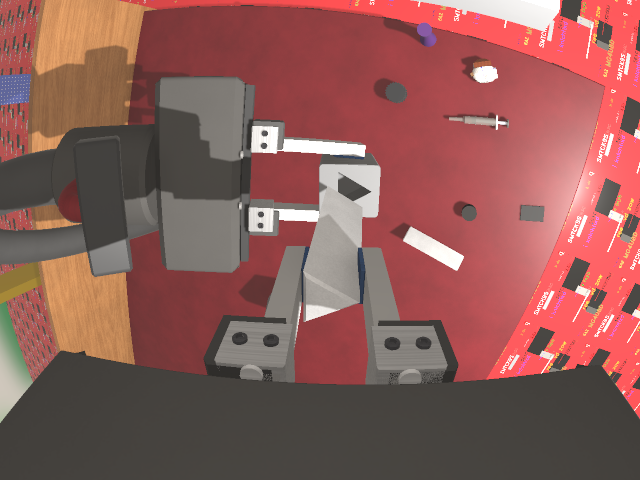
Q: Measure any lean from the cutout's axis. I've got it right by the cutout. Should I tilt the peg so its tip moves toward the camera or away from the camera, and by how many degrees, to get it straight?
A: Tip away from the camera, 5°
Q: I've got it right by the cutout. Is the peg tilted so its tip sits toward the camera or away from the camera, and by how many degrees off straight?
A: Tip toward the camera, 5°
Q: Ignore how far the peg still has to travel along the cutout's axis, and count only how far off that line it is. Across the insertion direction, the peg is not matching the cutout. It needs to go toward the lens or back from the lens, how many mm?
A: Toward the lens, 1.4 mm.
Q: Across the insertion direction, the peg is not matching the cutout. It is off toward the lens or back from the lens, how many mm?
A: Back from the lens, 1.4 mm.
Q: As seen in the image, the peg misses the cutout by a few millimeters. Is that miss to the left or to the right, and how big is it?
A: To the left, 6.9 mm
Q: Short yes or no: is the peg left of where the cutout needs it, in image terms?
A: Yes
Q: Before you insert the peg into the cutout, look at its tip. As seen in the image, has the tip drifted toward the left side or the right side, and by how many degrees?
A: The right side, 5 degrees
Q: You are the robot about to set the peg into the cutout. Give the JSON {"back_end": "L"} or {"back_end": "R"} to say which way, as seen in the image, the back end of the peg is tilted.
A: {"back_end": "L"}
